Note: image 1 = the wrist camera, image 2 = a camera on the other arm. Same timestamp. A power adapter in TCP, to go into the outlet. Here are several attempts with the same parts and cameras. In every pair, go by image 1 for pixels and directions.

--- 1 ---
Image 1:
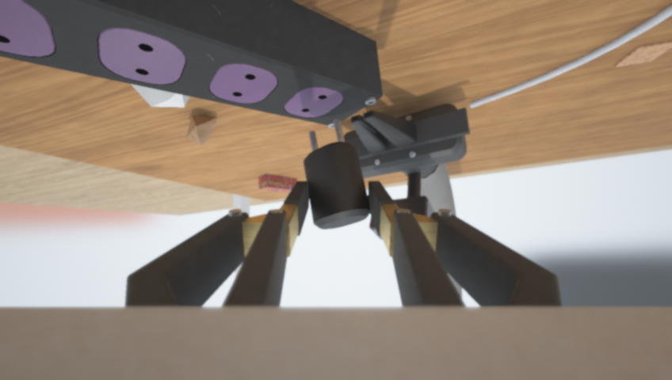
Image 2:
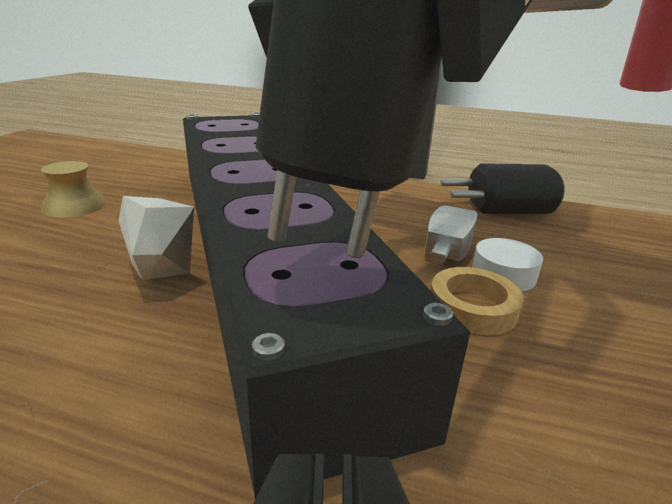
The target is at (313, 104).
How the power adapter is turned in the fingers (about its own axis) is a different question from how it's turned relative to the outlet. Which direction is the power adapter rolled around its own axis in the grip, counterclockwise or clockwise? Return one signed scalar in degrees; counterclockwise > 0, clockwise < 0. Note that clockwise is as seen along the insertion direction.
32

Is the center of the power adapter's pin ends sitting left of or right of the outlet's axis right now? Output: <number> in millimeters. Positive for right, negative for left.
5.1

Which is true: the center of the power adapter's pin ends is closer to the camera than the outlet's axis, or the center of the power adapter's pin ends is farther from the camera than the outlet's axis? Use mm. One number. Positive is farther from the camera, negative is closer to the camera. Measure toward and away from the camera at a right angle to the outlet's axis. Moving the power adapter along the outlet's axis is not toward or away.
7.4

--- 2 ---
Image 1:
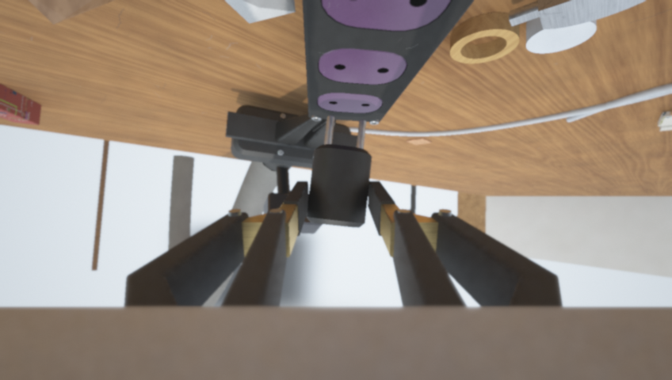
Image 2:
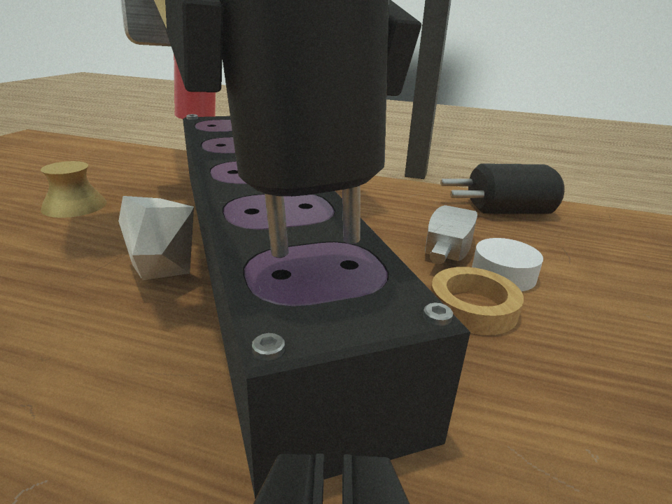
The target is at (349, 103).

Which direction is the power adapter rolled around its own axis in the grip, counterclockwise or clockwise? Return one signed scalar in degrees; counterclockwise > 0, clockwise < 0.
-5

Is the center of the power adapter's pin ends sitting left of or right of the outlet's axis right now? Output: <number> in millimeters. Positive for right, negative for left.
-1.1

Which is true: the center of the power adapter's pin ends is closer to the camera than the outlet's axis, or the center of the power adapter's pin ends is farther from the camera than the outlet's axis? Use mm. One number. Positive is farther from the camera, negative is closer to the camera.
2.4

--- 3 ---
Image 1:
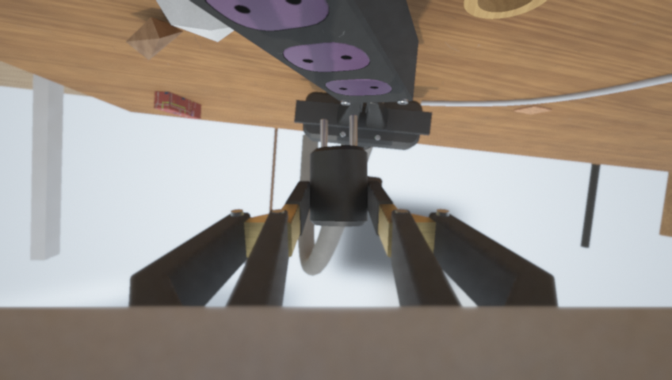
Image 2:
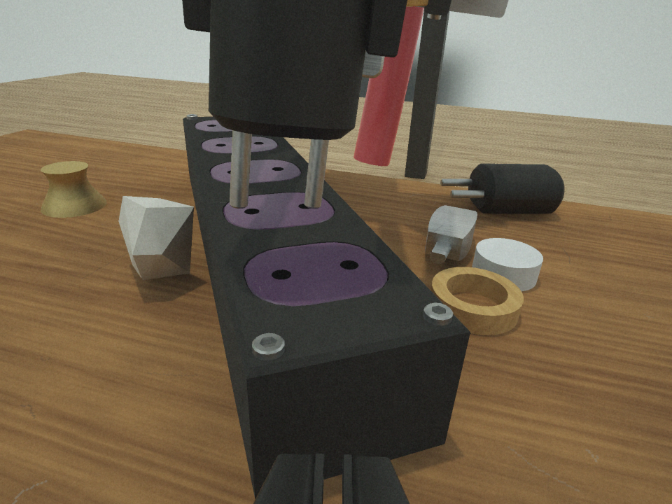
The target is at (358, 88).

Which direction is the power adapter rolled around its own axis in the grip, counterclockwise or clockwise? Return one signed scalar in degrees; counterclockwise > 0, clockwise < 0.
26

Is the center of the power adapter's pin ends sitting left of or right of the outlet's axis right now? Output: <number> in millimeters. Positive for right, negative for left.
-10.2

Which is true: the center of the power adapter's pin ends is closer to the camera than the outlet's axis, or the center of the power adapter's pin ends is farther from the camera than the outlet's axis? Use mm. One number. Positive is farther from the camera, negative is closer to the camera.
0.2

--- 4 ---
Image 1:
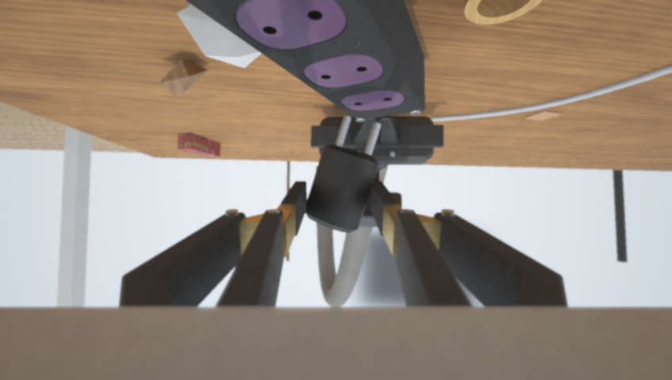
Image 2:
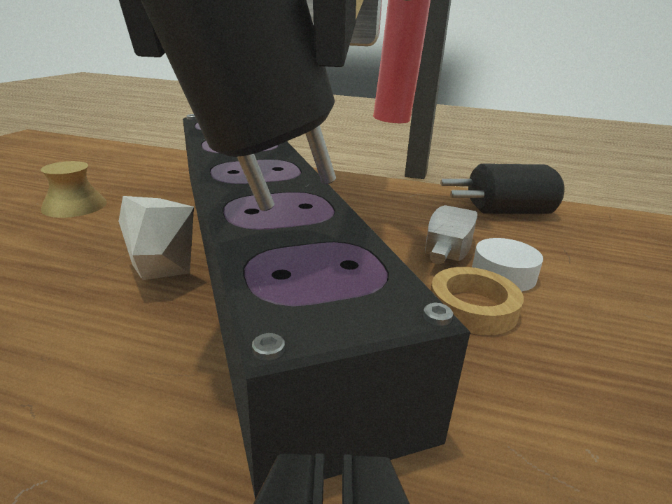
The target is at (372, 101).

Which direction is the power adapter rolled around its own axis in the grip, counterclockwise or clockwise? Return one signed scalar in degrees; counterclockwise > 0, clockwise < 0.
28

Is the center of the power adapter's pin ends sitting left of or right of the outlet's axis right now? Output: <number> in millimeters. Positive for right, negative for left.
-5.9

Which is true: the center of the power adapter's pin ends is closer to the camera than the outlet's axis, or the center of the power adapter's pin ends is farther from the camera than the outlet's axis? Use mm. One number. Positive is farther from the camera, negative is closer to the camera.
-15.3
